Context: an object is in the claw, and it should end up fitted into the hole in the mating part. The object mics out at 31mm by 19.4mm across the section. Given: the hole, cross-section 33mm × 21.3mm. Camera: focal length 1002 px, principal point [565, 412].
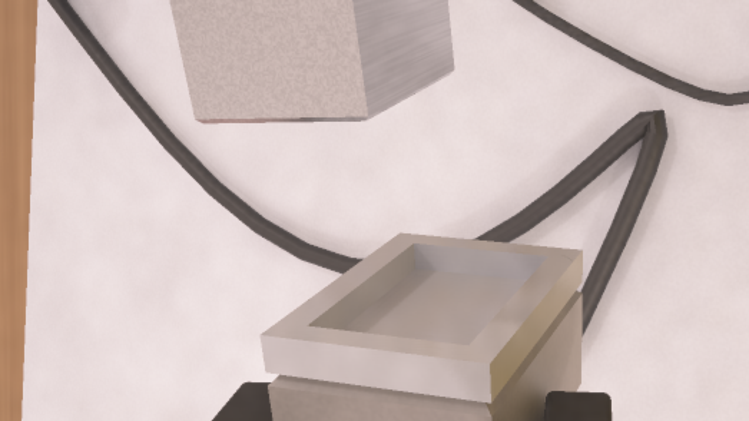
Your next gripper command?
Tilt the object's tail end 3° to the right, pivoting on its leading end. Twist it 5° clockwise, as seen from its tail end. Move the object 1.04 cm to the right and 0.43 cm away from the viewer. Then slide it straight in.
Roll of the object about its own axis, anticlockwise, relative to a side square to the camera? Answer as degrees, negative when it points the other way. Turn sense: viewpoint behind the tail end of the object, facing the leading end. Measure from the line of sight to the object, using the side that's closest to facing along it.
-24
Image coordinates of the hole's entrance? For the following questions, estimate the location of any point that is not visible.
[437, 288]
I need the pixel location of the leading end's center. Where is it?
[338, 96]
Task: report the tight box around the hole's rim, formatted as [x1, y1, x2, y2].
[306, 243, 548, 345]
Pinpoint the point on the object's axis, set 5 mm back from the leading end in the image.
[331, 52]
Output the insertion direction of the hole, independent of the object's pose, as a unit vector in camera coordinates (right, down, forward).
[0.00, 0.88, 0.47]
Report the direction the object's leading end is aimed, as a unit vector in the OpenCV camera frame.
[0.05, 0.89, 0.45]
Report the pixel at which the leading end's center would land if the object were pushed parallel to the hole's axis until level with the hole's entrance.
[359, 304]
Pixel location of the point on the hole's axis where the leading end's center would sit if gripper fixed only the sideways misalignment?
[425, 87]
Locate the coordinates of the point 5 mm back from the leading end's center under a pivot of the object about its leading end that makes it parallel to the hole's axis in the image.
[333, 52]
